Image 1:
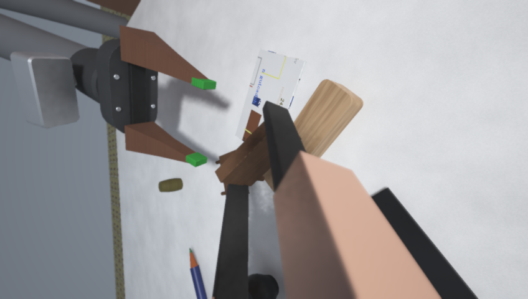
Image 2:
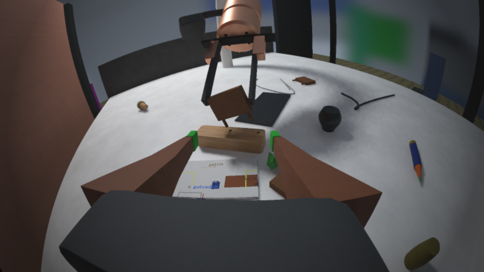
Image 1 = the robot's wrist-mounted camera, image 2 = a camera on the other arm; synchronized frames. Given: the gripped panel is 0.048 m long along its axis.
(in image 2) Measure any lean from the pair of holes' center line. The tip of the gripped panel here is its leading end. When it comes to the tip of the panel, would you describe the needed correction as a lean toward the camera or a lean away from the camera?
Away
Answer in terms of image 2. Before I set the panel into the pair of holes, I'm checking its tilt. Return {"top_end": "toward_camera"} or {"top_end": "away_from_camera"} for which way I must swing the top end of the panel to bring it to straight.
{"top_end": "toward_camera"}
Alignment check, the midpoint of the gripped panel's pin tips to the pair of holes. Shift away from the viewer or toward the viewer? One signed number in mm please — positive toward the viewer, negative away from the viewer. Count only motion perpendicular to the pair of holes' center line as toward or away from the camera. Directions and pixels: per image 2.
+1.0
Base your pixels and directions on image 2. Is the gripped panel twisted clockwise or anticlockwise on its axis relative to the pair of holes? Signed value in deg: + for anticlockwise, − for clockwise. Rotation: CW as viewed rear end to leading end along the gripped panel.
-2
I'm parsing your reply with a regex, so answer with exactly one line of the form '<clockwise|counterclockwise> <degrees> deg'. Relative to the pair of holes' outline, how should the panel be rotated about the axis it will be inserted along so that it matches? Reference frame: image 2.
counterclockwise 2 deg
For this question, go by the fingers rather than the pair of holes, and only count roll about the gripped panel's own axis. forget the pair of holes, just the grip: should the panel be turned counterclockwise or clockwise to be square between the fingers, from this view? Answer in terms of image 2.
counterclockwise
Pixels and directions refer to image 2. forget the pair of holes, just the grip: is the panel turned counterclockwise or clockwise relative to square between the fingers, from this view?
clockwise
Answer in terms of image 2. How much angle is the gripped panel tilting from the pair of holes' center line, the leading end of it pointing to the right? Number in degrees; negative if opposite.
+18
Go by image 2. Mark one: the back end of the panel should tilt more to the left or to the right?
right
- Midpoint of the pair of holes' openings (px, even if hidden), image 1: (287, 165)
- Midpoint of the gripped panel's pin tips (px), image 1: (280, 162)
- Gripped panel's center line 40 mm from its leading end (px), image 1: (252, 152)
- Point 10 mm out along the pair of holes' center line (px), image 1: (279, 167)
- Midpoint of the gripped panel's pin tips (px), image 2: (239, 124)
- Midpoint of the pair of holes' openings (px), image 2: (244, 131)
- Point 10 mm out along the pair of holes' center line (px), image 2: (243, 125)
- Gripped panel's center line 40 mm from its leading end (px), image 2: (225, 98)
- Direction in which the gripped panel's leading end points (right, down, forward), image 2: [0.41, 0.80, 0.43]
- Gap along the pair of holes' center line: 12.2 mm
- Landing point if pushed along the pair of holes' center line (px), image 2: (240, 131)
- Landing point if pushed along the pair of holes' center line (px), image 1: (290, 160)
